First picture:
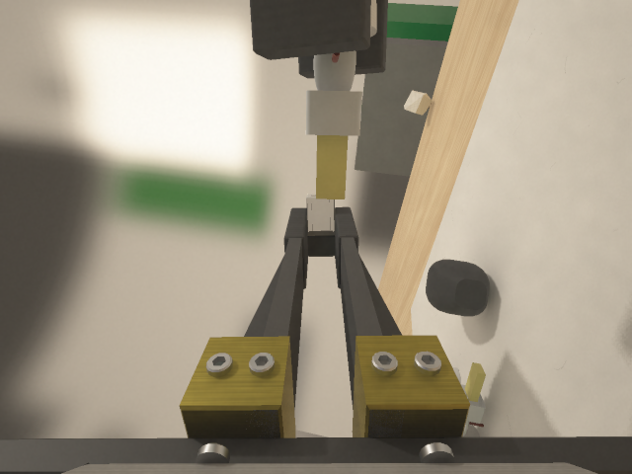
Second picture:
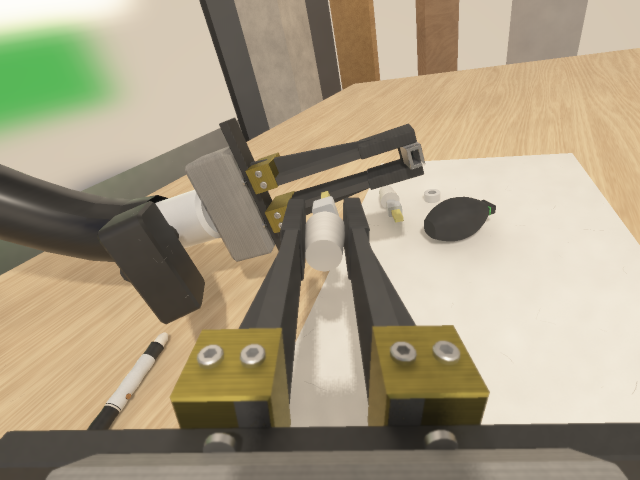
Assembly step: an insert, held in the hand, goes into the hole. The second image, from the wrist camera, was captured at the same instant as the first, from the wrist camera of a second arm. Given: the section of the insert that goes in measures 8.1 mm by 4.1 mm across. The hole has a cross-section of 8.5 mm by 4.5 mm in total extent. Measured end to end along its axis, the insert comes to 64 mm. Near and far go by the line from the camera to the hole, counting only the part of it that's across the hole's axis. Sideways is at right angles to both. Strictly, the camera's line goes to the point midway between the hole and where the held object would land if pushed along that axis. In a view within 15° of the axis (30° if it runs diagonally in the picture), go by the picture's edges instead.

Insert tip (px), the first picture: (330, 197)
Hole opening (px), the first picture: (320, 195)
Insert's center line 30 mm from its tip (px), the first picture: (334, 83)
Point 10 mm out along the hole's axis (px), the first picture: (320, 173)
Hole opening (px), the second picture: (416, 157)
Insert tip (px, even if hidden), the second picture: (326, 197)
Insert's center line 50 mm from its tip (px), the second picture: (324, 239)
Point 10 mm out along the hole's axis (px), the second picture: (420, 161)
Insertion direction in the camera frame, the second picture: [0.00, -0.42, 0.91]
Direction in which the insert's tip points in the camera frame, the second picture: [0.04, -0.47, 0.88]
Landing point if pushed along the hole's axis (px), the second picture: (326, 192)
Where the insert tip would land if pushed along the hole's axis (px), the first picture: (330, 229)
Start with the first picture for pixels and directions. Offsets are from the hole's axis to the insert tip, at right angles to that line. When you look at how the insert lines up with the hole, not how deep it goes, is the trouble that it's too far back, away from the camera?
No
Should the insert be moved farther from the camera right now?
Yes
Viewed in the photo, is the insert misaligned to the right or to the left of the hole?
Right
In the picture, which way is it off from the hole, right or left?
right
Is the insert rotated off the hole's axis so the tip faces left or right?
Left
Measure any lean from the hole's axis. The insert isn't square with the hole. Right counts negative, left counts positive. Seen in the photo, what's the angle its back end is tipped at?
-2°
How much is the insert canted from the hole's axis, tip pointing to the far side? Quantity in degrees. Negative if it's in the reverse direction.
3
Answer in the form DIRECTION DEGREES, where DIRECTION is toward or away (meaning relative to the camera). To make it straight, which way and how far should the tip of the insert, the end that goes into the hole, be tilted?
toward 3
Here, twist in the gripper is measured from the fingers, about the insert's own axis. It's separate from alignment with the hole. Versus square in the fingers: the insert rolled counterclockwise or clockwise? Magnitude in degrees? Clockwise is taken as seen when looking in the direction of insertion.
Counterclockwise, 18°
